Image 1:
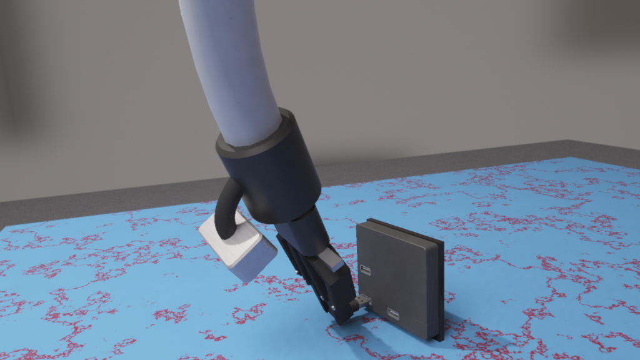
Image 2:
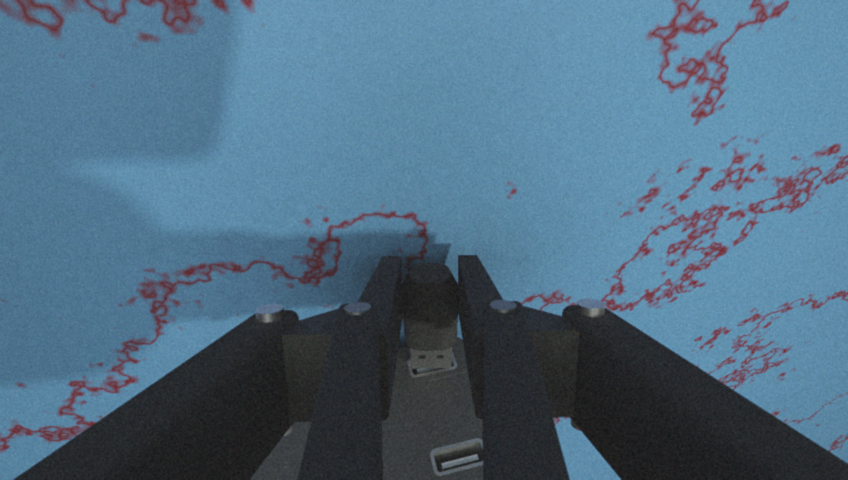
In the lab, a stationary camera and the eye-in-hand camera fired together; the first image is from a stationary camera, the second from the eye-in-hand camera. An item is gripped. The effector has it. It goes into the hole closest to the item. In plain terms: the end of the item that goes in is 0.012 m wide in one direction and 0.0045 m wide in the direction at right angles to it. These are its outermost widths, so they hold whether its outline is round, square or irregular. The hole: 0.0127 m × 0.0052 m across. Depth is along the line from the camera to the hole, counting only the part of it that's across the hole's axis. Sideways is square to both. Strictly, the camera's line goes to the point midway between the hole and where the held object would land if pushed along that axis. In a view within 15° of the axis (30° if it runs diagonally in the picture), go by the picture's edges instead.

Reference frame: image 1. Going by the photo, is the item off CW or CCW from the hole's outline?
It's off 13° CW.

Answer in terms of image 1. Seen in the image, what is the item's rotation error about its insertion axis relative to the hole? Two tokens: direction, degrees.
clockwise 13

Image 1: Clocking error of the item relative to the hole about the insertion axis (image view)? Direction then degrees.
CW 13 deg

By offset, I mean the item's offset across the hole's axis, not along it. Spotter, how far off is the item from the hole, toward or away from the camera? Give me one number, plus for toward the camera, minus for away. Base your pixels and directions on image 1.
+0.7 mm

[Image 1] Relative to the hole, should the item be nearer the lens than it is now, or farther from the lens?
Farther
